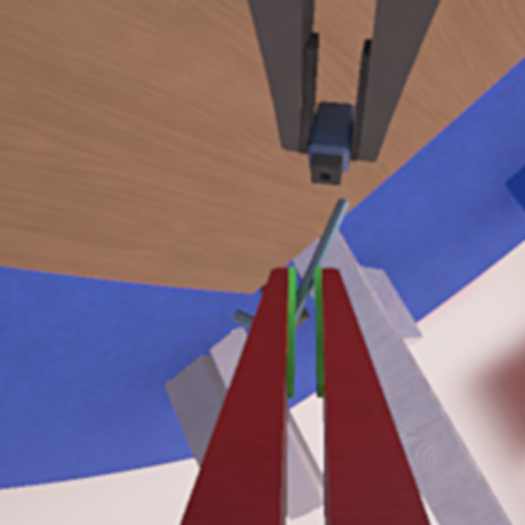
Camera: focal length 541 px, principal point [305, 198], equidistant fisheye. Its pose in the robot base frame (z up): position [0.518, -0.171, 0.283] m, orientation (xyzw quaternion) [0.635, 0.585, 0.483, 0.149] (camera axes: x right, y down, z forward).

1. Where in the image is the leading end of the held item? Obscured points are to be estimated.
[343, 200]
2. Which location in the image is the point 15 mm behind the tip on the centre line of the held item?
[320, 254]
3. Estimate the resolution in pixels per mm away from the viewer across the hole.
2.4
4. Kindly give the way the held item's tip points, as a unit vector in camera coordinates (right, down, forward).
[0.40, -0.87, 0.29]
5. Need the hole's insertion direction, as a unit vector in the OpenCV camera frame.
[0.16, -0.80, 0.58]
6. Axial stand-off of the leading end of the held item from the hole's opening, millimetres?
6.9 mm
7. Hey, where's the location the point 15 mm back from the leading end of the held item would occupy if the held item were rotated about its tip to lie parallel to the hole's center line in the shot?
[335, 252]
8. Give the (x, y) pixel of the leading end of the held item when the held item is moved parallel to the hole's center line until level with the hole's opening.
[347, 179]
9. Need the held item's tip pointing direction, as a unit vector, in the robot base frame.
[-0.35, 0.70, -0.62]
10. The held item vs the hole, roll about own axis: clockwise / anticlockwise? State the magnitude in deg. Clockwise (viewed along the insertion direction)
Can't tell exactly from this view: somewhere between 50° clockwise and 8° anticlockwise. A closer look or another angle would help.
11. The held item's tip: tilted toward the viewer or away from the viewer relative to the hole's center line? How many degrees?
17° toward
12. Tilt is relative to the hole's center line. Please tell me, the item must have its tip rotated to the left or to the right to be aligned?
To the left.
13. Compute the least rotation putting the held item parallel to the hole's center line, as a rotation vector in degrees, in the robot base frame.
[-12, -15, -10]
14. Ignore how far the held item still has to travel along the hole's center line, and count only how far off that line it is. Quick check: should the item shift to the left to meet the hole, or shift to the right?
It should shift to the left.
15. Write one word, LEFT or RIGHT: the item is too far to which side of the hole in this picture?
RIGHT
